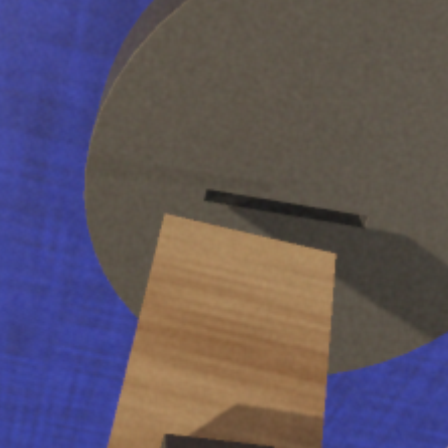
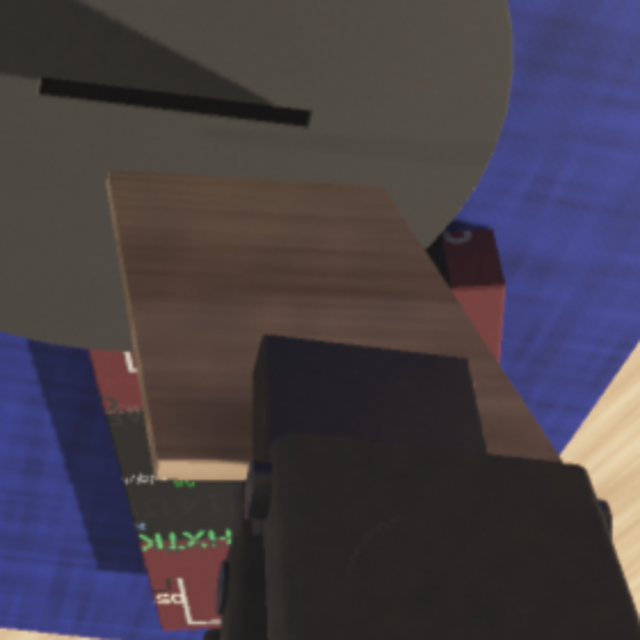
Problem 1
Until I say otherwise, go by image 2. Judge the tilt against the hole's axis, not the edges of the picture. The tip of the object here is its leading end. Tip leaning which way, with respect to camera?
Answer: Away from the camera.

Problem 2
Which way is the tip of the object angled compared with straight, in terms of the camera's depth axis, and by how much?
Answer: Away from the camera, 18.2°

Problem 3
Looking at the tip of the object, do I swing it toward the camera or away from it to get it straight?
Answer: Toward

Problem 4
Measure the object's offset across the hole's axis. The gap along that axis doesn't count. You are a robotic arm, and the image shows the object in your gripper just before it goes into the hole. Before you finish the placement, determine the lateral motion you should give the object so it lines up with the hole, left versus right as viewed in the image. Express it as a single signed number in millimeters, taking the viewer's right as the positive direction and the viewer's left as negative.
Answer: -11.5 mm

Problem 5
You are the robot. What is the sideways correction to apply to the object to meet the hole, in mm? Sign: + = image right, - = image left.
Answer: -11.5 mm

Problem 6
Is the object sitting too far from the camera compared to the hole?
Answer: Yes

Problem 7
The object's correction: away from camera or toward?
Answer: Toward the camera.

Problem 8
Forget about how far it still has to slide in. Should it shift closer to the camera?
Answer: Yes

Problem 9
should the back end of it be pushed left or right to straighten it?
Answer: left
